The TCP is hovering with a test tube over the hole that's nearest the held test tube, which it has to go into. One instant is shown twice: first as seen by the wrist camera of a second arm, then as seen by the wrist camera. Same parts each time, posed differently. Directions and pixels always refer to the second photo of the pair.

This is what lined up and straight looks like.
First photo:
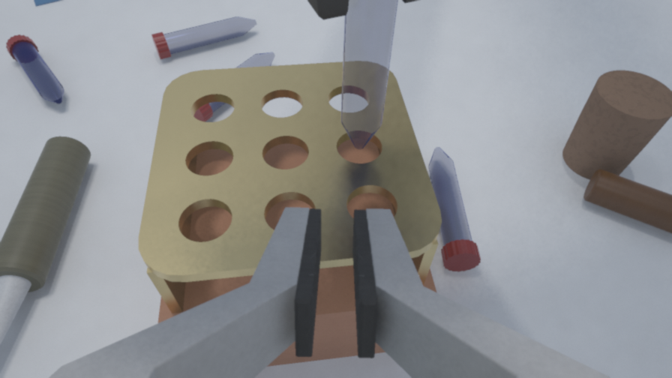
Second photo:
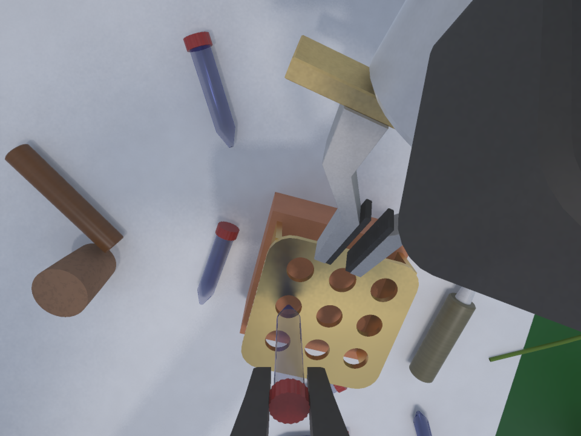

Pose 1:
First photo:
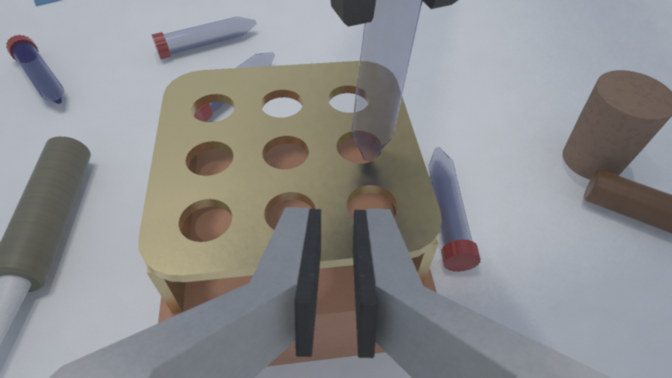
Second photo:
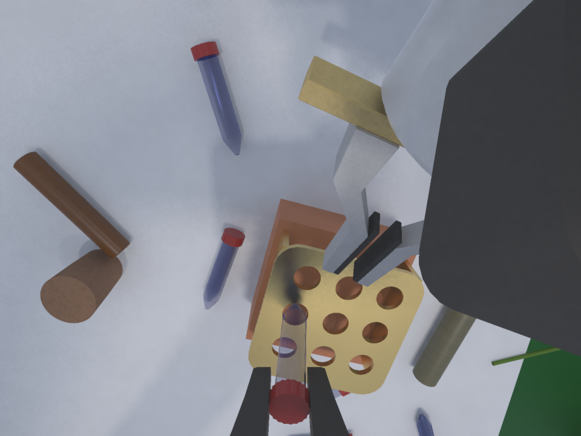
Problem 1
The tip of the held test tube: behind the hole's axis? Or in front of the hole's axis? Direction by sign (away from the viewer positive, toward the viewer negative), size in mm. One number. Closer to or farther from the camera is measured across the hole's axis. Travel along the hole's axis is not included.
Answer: -5.7
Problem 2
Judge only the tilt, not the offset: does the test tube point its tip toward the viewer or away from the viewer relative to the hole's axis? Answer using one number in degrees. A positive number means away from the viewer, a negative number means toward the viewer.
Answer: -1
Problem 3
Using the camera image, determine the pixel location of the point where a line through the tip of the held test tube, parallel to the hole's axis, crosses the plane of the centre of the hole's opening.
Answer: (295, 304)
